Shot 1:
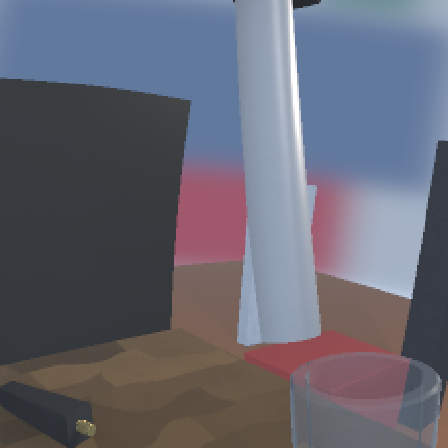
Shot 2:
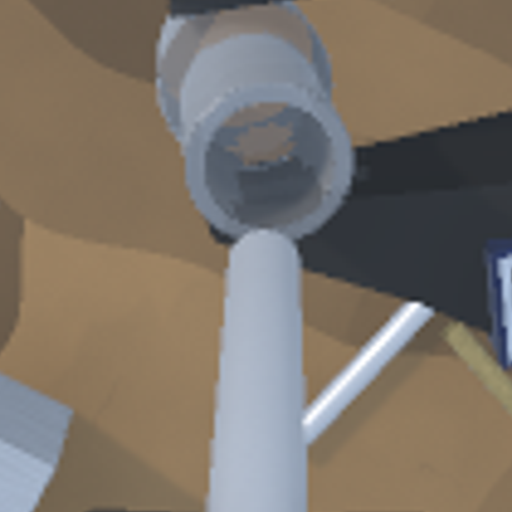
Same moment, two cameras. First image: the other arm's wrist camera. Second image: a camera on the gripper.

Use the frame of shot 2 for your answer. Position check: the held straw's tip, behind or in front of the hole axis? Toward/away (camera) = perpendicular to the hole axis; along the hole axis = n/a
behind

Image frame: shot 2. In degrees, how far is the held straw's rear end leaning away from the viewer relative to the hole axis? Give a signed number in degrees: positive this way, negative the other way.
4.7

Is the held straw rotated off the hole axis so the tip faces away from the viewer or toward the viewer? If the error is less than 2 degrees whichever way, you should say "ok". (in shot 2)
toward

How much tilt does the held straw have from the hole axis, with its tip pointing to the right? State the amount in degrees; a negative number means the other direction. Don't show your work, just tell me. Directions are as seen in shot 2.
6.2

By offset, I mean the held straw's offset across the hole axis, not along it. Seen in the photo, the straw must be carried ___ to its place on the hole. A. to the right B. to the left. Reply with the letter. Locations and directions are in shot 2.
A
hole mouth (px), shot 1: [365, 374]
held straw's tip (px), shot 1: [291, 336]
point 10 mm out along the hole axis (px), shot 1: [365, 291]
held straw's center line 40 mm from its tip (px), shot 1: [264, 24]
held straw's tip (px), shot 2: [263, 261]
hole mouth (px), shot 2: [269, 165]
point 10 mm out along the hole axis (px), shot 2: [278, 193]
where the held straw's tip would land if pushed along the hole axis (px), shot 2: [261, 248]
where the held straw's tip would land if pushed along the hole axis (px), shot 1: [292, 367]

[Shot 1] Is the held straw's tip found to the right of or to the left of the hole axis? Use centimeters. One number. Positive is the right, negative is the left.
-0.9

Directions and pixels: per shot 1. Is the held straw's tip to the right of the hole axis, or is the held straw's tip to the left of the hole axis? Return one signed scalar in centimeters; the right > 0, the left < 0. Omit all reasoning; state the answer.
-0.9
